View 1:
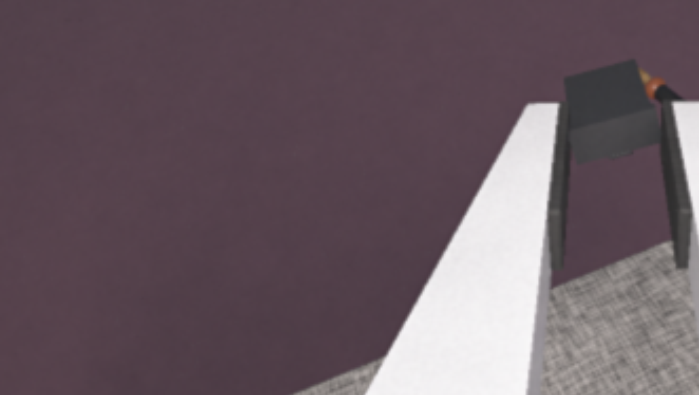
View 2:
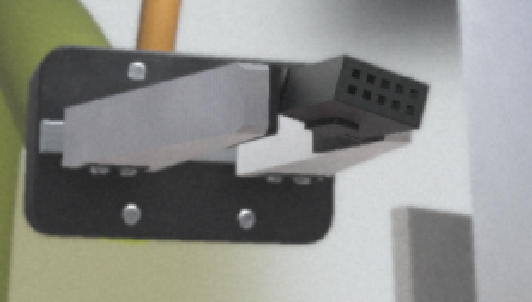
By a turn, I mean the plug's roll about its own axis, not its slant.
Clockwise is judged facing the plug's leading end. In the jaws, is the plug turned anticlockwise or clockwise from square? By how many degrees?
13° clockwise
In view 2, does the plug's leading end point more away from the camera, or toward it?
toward
